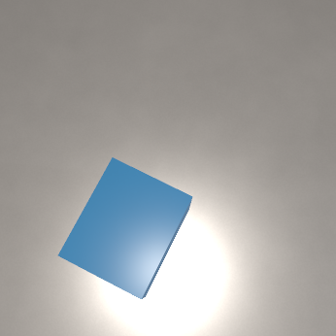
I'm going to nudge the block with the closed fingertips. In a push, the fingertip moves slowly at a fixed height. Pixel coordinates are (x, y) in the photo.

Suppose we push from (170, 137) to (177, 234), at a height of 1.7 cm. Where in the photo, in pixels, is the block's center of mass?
(129, 230)

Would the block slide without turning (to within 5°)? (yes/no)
no
